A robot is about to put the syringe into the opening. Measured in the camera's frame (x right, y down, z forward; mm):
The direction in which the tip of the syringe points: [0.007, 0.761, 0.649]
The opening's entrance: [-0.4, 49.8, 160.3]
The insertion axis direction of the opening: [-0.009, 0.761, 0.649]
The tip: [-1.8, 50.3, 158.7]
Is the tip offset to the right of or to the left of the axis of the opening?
left
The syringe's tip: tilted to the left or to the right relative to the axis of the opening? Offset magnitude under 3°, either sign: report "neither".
neither
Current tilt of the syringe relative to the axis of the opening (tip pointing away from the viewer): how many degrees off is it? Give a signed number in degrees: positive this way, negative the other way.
0.0
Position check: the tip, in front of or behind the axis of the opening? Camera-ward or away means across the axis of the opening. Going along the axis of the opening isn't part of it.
in front
